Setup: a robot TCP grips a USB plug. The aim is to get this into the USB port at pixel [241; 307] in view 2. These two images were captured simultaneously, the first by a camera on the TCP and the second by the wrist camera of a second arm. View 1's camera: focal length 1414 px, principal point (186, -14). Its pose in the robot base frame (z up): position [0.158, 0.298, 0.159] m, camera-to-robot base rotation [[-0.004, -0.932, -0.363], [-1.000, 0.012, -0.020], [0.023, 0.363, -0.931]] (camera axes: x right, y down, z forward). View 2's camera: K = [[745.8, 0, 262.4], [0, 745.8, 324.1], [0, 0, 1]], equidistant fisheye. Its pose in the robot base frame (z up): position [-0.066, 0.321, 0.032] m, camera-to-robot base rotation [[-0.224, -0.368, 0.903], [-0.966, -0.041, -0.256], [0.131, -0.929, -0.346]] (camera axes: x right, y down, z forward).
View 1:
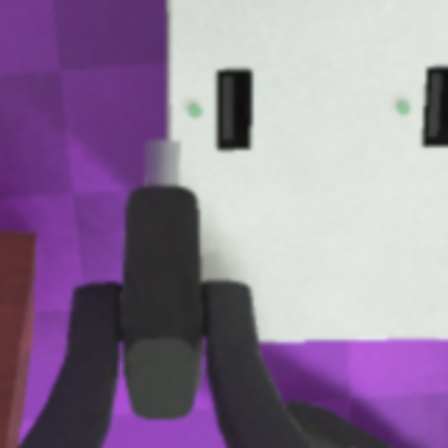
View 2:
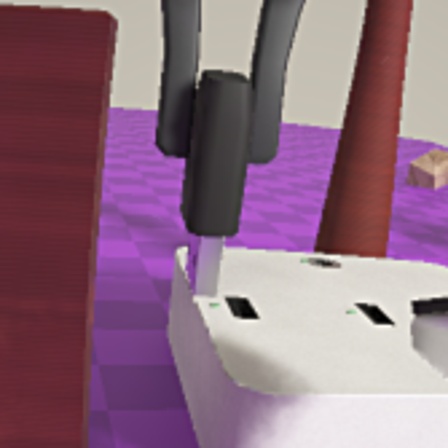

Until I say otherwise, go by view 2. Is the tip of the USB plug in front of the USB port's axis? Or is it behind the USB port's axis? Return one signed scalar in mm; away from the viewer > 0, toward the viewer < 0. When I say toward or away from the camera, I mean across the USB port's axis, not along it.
-8.5

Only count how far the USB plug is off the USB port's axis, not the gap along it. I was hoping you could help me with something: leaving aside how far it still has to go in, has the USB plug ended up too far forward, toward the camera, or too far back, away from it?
forward

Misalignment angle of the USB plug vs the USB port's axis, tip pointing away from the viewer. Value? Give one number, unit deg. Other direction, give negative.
7

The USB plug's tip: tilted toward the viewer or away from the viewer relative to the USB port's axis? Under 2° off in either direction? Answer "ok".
away

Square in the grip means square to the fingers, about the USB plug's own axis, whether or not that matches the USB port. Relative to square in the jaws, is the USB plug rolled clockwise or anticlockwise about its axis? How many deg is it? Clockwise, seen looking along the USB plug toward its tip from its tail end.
0°

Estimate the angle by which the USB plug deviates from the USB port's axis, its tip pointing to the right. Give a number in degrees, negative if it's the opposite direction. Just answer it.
-1

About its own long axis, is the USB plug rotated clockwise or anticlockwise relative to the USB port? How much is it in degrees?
0°

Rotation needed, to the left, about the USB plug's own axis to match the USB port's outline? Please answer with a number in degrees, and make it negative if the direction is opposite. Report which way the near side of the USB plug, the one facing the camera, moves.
0
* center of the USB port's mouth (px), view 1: (234, 110)
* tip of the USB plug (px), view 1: (163, 176)
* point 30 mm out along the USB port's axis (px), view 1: (247, 222)
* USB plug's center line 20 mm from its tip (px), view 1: (162, 271)
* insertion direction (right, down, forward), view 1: [-0.02, -0.36, 0.93]
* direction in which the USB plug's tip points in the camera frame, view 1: [-0.01, -0.47, 0.88]
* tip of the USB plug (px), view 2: (200, 283)
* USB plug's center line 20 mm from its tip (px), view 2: (213, 180)
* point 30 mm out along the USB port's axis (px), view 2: (260, 158)
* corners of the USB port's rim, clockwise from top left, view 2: (223, 296), (247, 297), (260, 319), (234, 318)
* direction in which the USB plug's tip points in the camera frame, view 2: [-0.14, 0.88, 0.45]
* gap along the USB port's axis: 6.7 mm
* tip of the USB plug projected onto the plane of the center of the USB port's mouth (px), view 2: (196, 317)
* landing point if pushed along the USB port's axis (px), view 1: (163, 153)

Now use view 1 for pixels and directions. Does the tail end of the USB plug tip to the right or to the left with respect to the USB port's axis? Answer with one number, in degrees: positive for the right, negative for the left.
-1

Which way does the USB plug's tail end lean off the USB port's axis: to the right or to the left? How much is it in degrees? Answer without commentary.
left, 1°
